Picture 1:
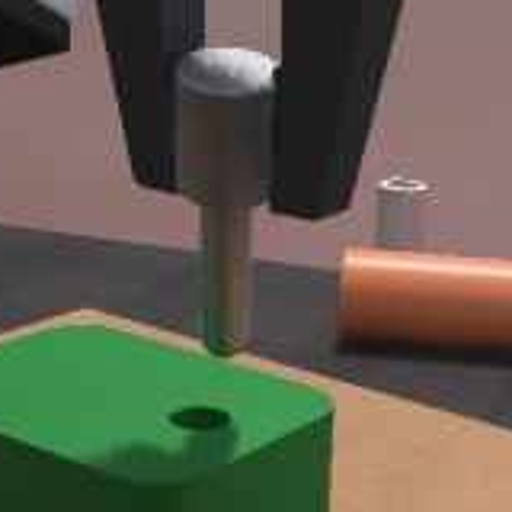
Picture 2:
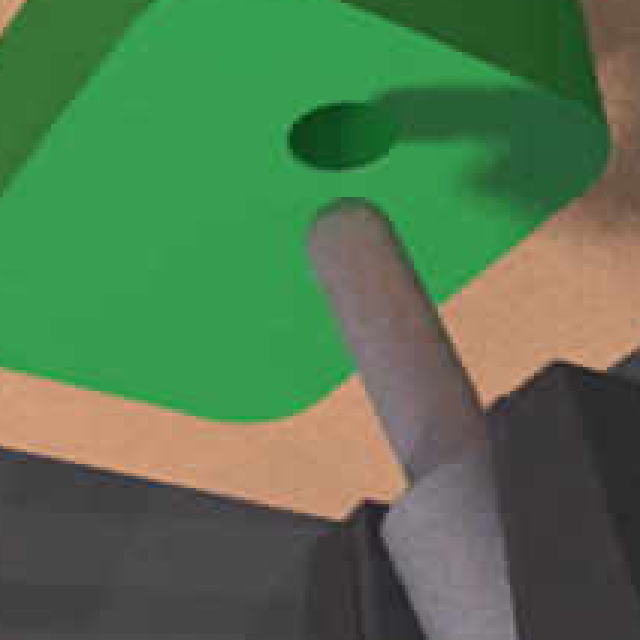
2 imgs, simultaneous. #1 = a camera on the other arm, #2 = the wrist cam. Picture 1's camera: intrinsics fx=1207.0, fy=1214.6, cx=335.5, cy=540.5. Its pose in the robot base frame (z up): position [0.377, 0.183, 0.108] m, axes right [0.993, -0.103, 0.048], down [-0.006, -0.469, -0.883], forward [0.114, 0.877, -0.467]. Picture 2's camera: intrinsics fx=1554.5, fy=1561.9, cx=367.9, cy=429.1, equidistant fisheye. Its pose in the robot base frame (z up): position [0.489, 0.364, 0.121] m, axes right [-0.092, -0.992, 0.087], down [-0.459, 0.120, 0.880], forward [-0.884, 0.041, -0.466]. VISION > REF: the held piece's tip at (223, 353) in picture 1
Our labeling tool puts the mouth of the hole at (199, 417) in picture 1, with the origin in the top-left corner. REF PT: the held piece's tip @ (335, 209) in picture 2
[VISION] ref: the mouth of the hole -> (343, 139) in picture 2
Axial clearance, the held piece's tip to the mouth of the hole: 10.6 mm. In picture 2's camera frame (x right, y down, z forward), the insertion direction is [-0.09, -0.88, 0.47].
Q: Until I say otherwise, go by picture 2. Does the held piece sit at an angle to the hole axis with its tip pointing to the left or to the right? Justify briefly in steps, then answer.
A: Tip at (335, 209)
30 mm back along its center line: (473, 504)
If it were straight, that would be at (365, 533)
The difference has a component of 110.9 px to the right
At about 13.2 px/mm, that's 110.9 / 13.2 = 8.4 mm
Its back end leans asin(8.4 / 30) = 16° that way, so its tip points to the left
=> left
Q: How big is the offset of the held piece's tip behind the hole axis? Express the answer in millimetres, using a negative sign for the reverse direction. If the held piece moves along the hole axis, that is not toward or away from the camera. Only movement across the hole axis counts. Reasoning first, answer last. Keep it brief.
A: Picture 2: tip at (335, 209), hole at (343, 139)
Picture 1: tip at (223, 353), hole at (199, 417)
Let g be the gap along the axis, d the offset away from picture 2's camera, and s the offset to the right in picture 2
s ≈ -1.4 mm
In picture 2 it looks 5.9 mm out along the axis: 0.78 g + 0.62 d = 5.9
In picture 1 it looks 3.9 mm across the axis (right is positive): -1.0 d - 0.05 s = 3.9
Solving: g = 10.6 mm, d = -3.8 mm
=> -3.8
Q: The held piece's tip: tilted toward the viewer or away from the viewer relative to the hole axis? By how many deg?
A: away, 1°
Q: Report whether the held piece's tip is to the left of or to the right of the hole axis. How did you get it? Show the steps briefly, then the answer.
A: Tip at (335, 209), hole at (343, 139)
Gap along the axis ≈ 10.6 mm
Pushed straight in, it lands at (326, 114)
Its miss has a component of 15.2 px to the left
Scale that way ≈ 11.12 px/mm
Offset = 15.2 / 11.12 = 1.4 mm
=> left
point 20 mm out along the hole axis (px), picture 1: (199, 297)
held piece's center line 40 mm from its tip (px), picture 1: (228, 113)
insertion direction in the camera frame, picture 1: [-0.05, 0.88, 0.47]
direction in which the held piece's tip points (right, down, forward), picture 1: [-0.08, 0.72, 0.69]
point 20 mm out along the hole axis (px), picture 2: (362, 325)
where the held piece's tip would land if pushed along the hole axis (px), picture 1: (223, 415)
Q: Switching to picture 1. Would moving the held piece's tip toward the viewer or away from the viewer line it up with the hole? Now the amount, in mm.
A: toward, 1.2 mm
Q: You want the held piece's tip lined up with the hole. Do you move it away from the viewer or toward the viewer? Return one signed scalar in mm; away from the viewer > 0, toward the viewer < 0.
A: -1.2
